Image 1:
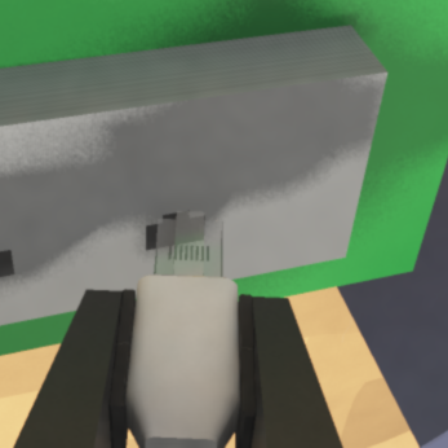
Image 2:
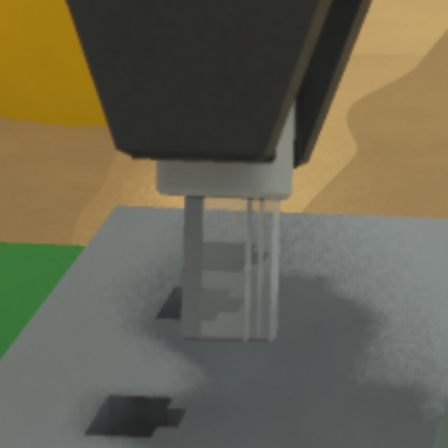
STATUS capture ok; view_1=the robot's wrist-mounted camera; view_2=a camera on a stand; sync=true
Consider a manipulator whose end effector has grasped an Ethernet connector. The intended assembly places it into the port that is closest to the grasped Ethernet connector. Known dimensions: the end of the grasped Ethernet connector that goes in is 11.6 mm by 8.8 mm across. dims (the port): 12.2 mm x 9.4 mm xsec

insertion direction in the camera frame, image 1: [-0.27, -0.60, 0.76]
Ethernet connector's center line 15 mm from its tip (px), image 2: [225, 197]

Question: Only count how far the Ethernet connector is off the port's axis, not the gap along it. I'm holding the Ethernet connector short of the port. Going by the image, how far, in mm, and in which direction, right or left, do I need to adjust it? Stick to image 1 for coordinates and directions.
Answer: 3 mm, left

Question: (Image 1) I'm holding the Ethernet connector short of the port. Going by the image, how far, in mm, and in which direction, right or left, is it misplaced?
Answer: 3 mm, right
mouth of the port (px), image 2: [129, 415]
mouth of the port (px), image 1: [175, 233]
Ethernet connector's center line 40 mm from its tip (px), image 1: [181, 439]
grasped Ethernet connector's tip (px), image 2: [221, 338]

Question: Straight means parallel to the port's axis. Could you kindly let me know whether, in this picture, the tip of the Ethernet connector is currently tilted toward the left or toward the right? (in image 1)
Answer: The tip is tilted toward the right.
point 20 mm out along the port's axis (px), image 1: [202, 313]
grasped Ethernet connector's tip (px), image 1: [189, 231]
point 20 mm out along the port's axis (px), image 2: [122, 238]

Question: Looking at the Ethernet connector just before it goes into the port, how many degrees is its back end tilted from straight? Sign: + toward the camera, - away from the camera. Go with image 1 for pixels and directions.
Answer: +4.1°
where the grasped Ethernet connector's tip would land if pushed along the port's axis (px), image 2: [223, 420]

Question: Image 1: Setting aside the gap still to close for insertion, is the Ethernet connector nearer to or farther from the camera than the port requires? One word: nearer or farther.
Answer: nearer

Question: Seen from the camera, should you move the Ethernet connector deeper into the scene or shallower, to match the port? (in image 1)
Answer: Deeper
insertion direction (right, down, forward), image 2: [-0.02, 0.93, 0.37]
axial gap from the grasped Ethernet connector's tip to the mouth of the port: 9 mm
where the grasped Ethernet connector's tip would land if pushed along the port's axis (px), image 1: [177, 196]

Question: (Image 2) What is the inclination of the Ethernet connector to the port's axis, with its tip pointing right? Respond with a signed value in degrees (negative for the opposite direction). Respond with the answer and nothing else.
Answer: -3.0
